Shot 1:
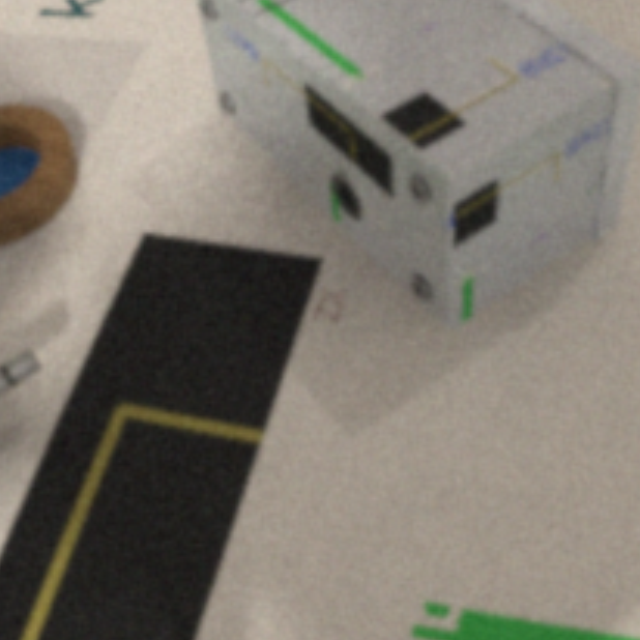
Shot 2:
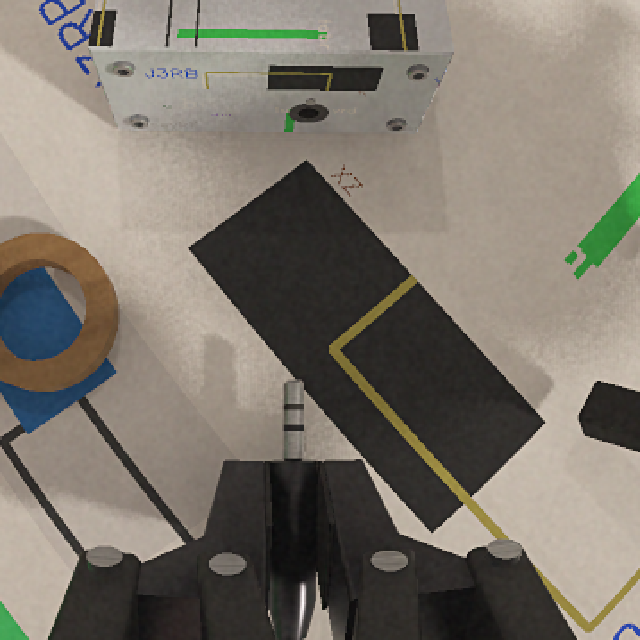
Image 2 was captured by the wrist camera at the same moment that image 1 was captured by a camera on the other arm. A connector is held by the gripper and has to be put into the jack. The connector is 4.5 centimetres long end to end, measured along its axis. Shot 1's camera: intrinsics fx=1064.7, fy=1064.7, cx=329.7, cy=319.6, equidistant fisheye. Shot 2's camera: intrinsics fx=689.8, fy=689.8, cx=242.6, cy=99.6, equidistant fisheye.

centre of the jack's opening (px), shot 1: [346, 196]
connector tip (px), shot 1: [36, 358]
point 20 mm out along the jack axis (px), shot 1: [235, 262]
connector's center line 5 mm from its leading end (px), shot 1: [6, 377]
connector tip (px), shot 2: [293, 380]
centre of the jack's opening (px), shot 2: [308, 113]
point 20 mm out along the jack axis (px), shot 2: [311, 209]
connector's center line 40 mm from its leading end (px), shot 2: [291, 607]
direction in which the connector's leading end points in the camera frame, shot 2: [0.02, -0.89, 0.46]
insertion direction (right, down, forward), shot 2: [0.02, -0.87, 0.48]
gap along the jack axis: 51.4 mm
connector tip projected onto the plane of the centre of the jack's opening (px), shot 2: [291, 111]
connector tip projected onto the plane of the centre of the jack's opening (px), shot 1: [333, 182]

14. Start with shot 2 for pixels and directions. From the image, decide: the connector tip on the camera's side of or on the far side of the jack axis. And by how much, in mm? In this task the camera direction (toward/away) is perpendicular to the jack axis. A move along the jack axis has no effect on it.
camera's side, 0.7 mm

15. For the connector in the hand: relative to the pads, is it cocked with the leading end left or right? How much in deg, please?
0°

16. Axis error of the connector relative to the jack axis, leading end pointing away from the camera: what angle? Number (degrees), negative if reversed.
-2

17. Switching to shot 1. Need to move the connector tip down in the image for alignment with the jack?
yes

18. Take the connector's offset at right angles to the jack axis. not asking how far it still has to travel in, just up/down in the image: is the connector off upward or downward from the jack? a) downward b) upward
b

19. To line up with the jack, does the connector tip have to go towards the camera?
yes

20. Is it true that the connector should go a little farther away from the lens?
No
